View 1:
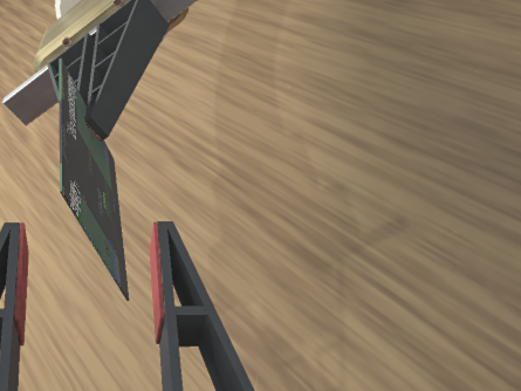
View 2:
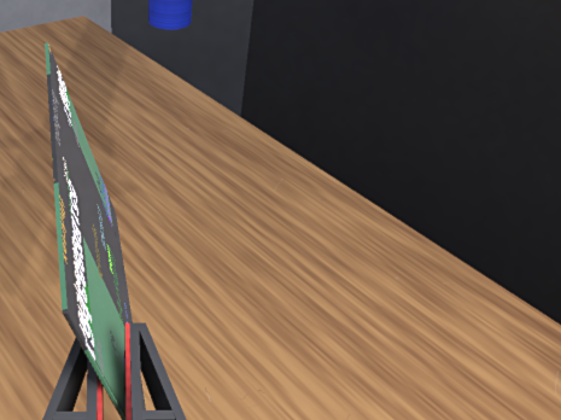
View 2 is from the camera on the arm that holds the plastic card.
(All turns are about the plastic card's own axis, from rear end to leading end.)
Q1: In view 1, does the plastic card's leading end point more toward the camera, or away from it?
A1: Toward
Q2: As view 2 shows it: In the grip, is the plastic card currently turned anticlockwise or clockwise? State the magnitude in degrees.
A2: Anticlockwise, 17°
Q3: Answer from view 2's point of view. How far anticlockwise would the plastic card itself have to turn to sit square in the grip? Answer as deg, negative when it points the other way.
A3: -17
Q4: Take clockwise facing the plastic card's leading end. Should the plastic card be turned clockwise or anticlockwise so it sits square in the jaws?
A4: Anticlockwise
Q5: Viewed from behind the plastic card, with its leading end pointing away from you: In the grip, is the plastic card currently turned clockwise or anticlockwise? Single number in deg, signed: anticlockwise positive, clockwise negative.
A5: 17
